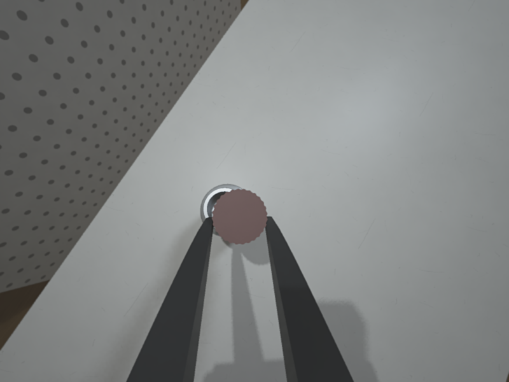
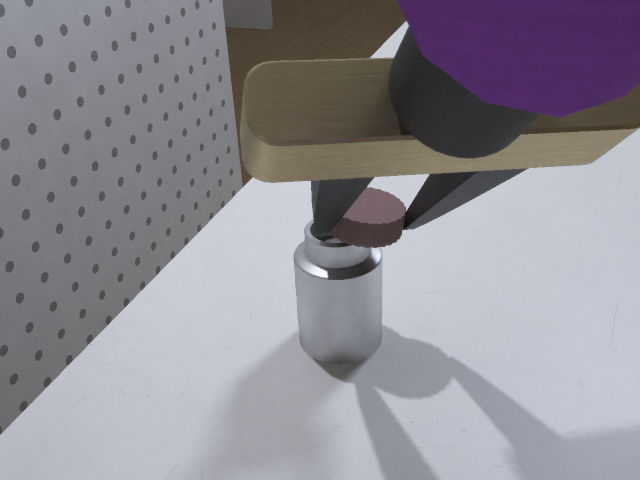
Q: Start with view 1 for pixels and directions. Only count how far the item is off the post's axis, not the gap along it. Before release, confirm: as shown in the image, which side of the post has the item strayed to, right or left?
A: Right
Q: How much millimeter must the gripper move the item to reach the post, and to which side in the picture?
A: 13.4 mm to the left
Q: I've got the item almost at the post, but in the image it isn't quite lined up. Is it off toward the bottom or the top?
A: bottom
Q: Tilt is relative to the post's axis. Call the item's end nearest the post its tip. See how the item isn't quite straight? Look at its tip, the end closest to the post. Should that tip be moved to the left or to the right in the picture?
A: Right
